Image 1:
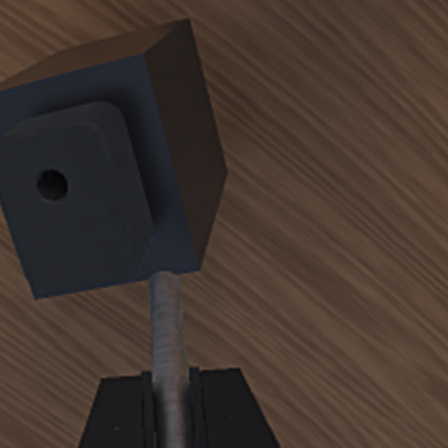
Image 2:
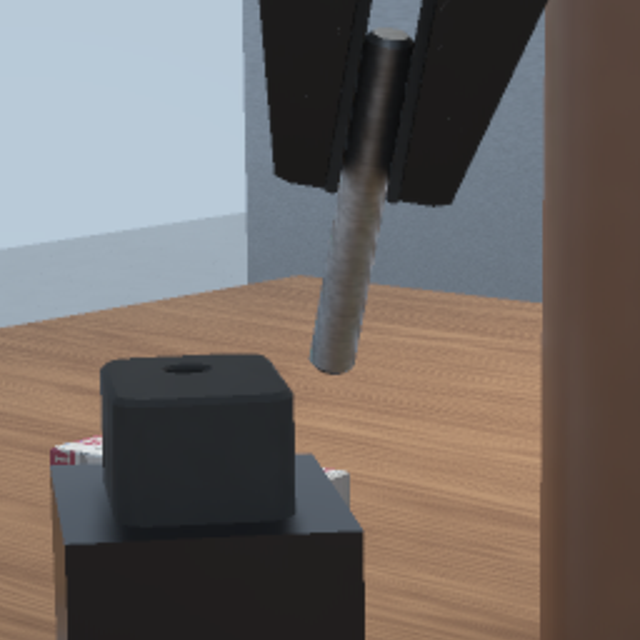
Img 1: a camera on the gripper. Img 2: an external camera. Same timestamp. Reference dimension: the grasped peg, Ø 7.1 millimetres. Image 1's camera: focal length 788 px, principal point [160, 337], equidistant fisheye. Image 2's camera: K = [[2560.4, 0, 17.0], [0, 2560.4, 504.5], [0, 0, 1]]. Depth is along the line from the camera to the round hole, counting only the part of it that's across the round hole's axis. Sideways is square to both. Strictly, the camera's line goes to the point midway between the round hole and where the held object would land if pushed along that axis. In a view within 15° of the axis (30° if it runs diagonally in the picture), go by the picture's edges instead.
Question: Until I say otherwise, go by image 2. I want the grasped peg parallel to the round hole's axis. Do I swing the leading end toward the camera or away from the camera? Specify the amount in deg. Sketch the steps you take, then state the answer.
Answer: If it were straight, the grasped peg would be seen about 80° from end-on
It's seen about 64° from end-on
Its back end leans 80 - 64 = 16° toward the camera, so its leading end points away from the camera
=> toward, 16°
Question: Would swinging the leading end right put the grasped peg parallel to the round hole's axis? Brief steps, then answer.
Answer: Leading end at [330, 367]
50 mm back along its center line: [385, 63]
If it were straight, that would be at [326, 41]
The difference has a component of 54.9 px right
At about 6.79 px/mm, that's 54.9 / 6.79 = 8.1 mm
Its back end leans asin(8.1 / 50) = 9° that way, so its leading end points left
=> yes
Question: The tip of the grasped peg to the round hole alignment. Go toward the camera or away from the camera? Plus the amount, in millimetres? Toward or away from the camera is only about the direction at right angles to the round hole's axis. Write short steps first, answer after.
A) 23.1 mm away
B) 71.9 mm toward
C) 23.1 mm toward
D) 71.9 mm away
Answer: Image 2: leading end at [330, 367], round hole at [186, 368]
Image 1: leading end at [163, 280], round hole at [51, 186]
Let g be the gap along the axis, d the offset away from image 2's camera, and s the offset to the right in image 2
s ≈ 23.0 mm
In image 2 it looks -0.4 mm out along the axis: 0.98 g + 0.18 d = -0.4
In image 1 it looks 32.5 mm across the axis (right is positive): -0.78 d + 0.63 s = 32.5
Solving: g = 3.8 mm, d = -23.1 mm
=> A
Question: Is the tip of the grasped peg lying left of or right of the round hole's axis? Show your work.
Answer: Leading end at [330, 367], round hole at [186, 368]
Gap along the axis ≈ 3.9 mm
Pushed straight in, it lands at [331, 391]
Its miss has a component of 143.6 px right
Scale that way ≈ 6.25 px/mm
Offset = 143.6 / 6.25 = 23.0 mm
=> right
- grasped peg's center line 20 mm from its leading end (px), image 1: [168, 343]
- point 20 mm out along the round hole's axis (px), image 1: [23, 216]
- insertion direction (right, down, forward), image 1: [0.16, -0.48, 0.86]
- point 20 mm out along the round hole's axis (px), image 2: [183, 248]
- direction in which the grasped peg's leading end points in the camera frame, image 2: [-0.10, 0.86, 0.51]
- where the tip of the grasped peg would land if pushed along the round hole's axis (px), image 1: [166, 273]
